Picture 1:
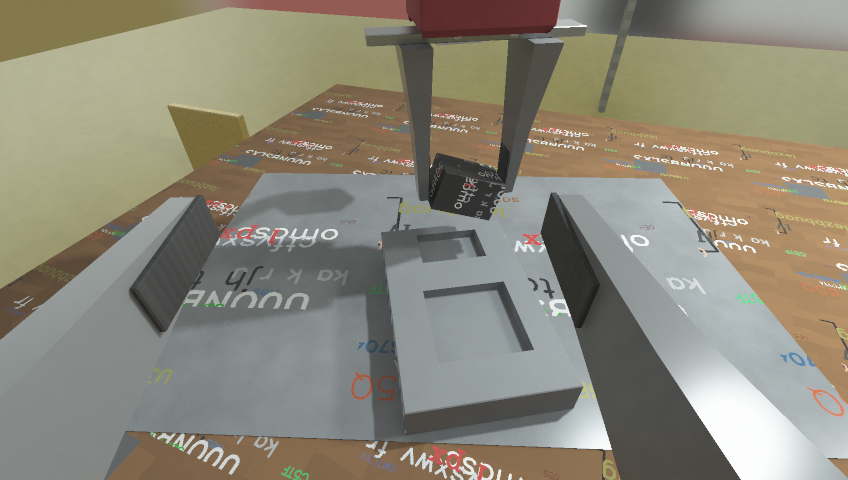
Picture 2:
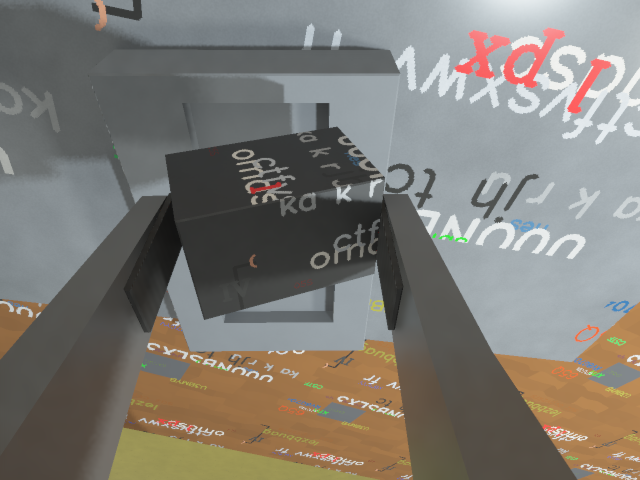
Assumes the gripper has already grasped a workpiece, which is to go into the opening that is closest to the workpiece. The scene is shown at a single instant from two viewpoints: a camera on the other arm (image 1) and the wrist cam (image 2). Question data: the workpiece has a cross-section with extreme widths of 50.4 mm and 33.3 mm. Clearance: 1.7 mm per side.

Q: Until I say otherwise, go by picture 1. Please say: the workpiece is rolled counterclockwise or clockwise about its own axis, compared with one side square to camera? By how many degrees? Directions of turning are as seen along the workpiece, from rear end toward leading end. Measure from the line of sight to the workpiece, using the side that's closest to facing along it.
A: 25 deg counterclockwise
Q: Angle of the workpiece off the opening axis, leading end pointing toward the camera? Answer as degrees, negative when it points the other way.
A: 7
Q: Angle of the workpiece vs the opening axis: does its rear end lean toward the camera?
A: No
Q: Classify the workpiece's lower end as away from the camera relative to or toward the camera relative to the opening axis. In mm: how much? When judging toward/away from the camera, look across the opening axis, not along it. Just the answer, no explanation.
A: 7.8 mm away
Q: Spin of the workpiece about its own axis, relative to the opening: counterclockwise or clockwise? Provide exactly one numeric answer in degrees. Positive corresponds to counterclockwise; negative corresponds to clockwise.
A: 0
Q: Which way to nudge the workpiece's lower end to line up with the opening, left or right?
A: Left
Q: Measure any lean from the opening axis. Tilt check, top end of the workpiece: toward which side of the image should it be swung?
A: Left
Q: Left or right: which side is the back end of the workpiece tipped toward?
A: Right
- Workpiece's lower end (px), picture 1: x=455, y=203
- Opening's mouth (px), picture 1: x=450, y=245
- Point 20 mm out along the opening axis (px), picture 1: x=451, y=226
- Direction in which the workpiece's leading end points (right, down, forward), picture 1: [-0.32, 0.79, 0.53]
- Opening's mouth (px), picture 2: x=260, y=147
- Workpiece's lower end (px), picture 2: x=261, y=188
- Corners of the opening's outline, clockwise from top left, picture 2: x=182, y=103, x=329, y=103, x=327, y=186, x=201, y=186
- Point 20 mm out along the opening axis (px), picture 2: x=255, y=175
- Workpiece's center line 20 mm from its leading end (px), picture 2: x=278, y=224
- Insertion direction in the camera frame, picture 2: [-0.01, -0.67, 0.75]
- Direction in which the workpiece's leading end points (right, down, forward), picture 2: [-0.34, -0.60, 0.72]
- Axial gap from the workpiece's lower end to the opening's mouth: 37.9 mm
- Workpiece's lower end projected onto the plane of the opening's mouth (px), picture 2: x=270, y=131
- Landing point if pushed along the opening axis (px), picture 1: x=453, y=239
